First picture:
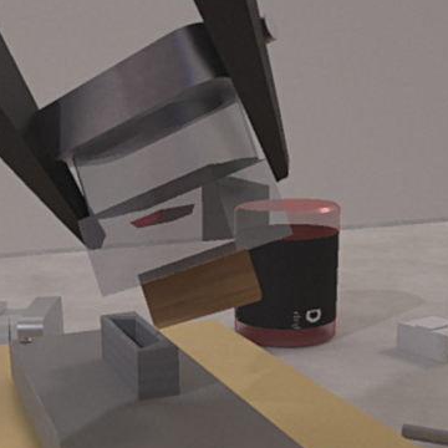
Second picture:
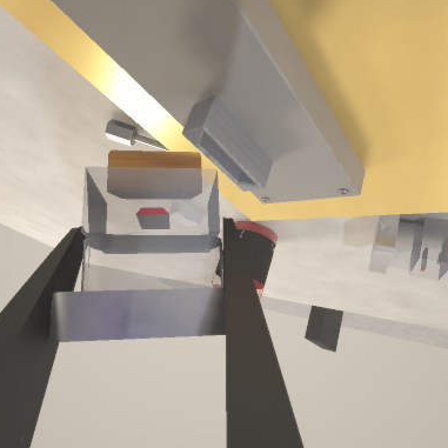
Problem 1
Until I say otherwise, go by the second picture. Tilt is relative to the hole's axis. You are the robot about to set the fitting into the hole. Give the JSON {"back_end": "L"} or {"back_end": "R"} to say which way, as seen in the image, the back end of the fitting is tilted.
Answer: {"back_end": "R"}

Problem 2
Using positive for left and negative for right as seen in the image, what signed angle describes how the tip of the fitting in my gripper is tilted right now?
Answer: 20.9°

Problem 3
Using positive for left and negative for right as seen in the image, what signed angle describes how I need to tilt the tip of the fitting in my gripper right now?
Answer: -20.9°

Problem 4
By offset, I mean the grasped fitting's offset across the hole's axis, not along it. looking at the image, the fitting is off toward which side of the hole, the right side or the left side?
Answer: the left side

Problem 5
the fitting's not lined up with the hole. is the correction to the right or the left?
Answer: to the right

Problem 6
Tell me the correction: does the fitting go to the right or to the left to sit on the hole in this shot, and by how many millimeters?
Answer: To the right, 26.0 millimeters

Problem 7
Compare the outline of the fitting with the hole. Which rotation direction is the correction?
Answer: Clockwise
